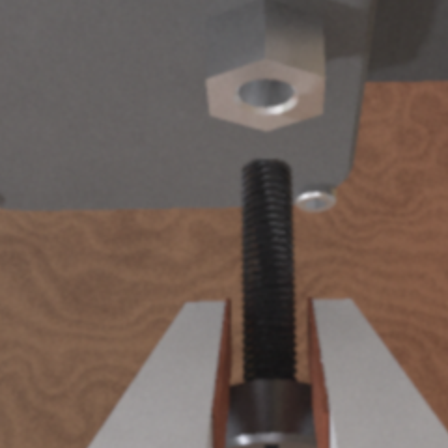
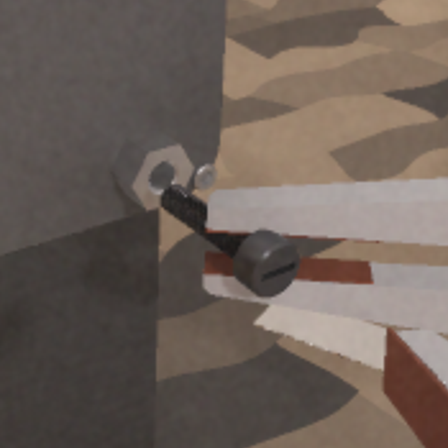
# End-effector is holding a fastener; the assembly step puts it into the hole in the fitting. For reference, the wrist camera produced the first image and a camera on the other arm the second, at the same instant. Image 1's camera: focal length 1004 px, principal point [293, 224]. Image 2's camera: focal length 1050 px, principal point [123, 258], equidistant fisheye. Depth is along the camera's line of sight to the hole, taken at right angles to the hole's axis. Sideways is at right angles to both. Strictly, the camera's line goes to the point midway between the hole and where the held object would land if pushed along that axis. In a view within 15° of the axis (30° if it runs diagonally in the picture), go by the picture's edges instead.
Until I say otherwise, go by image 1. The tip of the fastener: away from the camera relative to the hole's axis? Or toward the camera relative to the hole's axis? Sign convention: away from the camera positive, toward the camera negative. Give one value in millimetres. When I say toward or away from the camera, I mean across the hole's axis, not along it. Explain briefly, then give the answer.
Image 1: tip at [266, 169], hole at [266, 97]
Image 2: tip at [171, 196], hole at [163, 177]
Let g be the gap along the axis, d the offset away from image 1's camera, and s the offset to the right in image 1
s ≈ -0.1 mm
In image 1 it looks 8.3 mm out along the axis: 0.84 g + 0.54 d = 8.3
In image 2 it looks 3.4 mm out along the axis: 0.68 g - 0.54 d + 0.49 s = 3.4
Solving: g = 7.7 mm, d = 3.3 mm
Final answer: 3.3
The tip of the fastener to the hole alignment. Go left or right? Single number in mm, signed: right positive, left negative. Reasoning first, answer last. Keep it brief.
Tip at [266, 169], hole at [266, 97]
Gap along the axis ≈ 7.6 mm
Pushed straight in, it lands at [265, 112]
Its miss has a component of 0.6 px left
Scale that way ≈ 8.56 px/mm
Offset = 0.6 / 8.56 = 0.1 mm
Final answer: 0.1
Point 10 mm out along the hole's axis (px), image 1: [267, 173]
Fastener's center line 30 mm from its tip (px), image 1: [271, 426]
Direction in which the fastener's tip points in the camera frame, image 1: [-0.03, -0.90, 0.44]
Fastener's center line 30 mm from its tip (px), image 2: [268, 264]
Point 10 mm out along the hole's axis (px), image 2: [192, 197]
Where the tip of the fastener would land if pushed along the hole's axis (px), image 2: [149, 181]
